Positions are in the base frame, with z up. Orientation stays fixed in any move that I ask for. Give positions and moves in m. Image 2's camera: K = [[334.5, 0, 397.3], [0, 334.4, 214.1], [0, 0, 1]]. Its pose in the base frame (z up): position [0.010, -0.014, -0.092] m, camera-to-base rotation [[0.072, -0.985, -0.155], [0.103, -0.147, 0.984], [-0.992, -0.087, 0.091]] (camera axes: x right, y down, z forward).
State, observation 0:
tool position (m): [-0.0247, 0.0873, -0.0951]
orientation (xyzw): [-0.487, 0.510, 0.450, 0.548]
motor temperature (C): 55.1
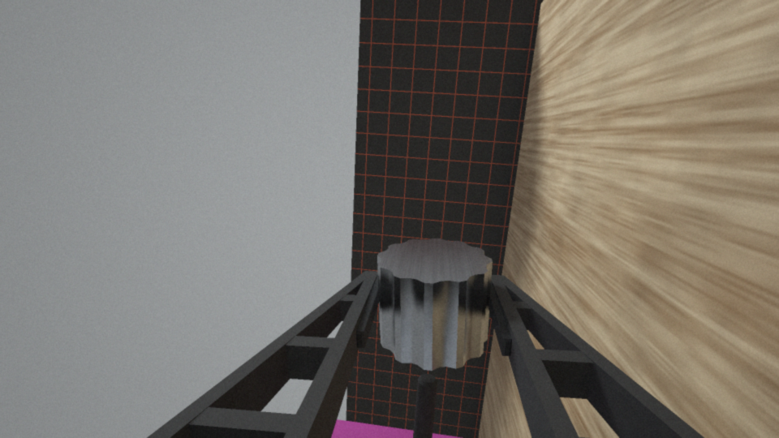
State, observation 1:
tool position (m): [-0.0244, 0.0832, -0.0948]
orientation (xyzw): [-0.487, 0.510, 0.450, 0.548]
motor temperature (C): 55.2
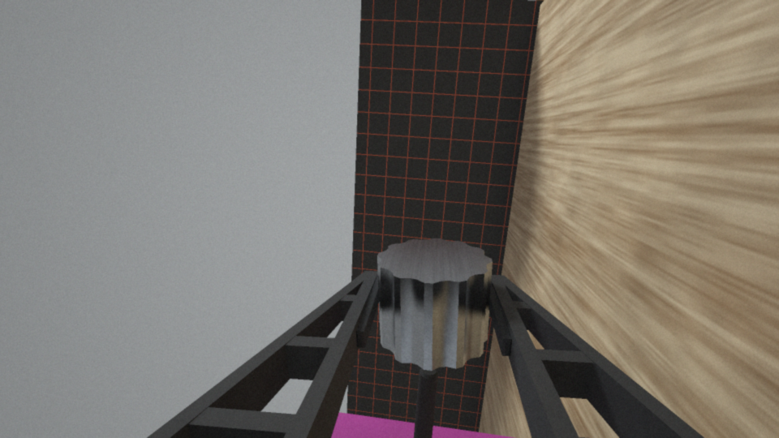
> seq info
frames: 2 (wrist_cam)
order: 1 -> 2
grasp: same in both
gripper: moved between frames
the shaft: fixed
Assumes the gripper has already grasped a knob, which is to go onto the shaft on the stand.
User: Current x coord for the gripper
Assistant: -0.0244

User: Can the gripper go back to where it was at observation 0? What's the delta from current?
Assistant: [-0.0003, 0.0041, -0.0003]
